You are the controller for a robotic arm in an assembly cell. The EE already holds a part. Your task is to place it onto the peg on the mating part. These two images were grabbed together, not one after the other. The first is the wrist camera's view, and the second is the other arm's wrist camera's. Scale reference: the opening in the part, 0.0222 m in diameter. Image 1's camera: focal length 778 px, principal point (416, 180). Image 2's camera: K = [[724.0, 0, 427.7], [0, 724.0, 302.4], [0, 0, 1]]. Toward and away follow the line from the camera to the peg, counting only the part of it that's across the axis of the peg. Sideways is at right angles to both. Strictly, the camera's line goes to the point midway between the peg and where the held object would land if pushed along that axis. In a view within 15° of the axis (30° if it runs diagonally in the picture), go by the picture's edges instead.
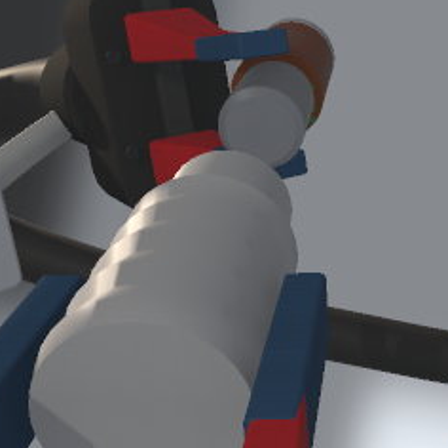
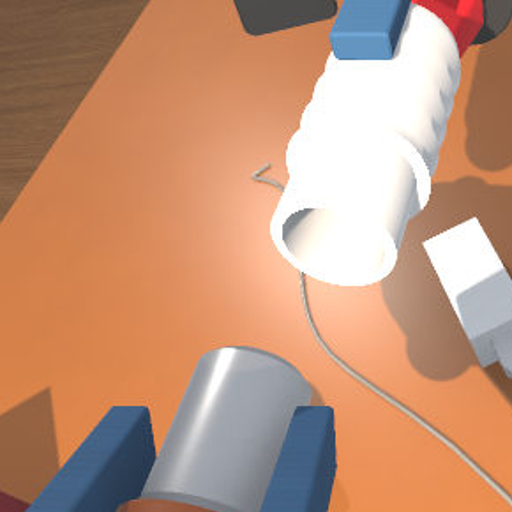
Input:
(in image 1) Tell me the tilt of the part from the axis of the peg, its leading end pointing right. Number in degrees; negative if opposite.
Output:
-1
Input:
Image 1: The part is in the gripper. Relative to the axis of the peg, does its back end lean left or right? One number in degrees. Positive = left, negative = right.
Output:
-1
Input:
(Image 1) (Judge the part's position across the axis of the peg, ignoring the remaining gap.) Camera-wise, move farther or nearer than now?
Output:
Nearer
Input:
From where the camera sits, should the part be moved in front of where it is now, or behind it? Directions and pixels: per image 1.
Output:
in front
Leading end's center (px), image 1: (230, 207)
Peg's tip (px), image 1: (260, 130)
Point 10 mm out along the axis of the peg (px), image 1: (253, 144)
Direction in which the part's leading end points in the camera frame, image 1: [-0.05, -0.39, 0.92]
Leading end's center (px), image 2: (333, 245)
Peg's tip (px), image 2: (258, 371)
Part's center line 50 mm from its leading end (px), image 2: (386, 97)
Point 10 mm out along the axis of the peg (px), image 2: (274, 328)
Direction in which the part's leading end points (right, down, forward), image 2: [-0.19, 0.79, -0.59]
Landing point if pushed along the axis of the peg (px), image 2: (291, 368)
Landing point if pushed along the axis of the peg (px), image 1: (252, 158)
